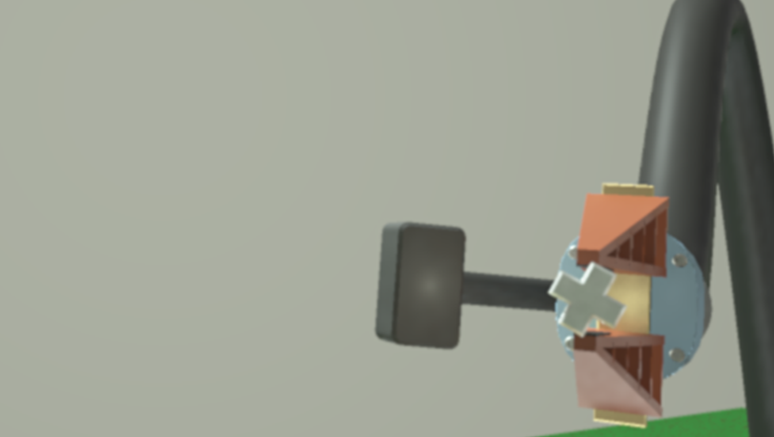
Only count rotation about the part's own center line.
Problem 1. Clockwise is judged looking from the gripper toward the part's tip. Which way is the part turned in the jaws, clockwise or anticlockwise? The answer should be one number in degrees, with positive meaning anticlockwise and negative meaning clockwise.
25
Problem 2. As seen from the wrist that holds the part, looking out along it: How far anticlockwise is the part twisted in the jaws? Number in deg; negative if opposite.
25
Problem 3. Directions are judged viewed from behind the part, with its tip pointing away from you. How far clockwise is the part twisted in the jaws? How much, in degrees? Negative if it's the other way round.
-25
